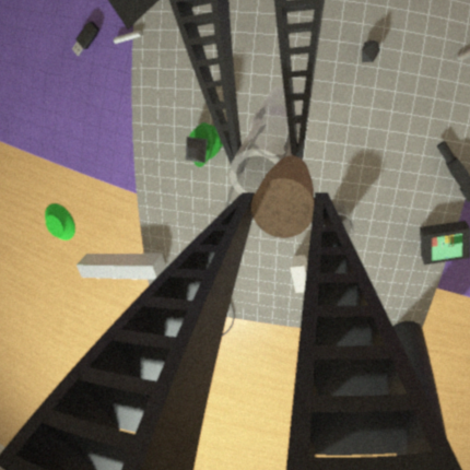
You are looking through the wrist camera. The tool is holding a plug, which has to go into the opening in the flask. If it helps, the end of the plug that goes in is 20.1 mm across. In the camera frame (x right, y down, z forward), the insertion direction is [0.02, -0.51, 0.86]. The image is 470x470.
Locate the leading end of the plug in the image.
x=291, y=172

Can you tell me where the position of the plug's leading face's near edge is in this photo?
x=296, y=156

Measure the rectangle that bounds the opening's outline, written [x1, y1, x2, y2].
[236, 155, 279, 195]

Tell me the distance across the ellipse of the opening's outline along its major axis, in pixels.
44

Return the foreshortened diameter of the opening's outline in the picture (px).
39

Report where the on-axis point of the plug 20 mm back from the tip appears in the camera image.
x=288, y=185

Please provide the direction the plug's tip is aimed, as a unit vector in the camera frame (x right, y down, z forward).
[-0.03, -0.34, 0.94]

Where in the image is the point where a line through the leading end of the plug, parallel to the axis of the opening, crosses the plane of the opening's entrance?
x=291, y=170

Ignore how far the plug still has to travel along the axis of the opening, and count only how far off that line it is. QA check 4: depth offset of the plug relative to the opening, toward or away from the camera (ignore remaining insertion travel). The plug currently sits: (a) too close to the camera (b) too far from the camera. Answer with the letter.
a

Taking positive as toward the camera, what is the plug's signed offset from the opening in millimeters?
+8 mm

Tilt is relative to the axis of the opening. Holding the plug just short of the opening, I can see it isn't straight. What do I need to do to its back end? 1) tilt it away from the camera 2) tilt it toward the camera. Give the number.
1
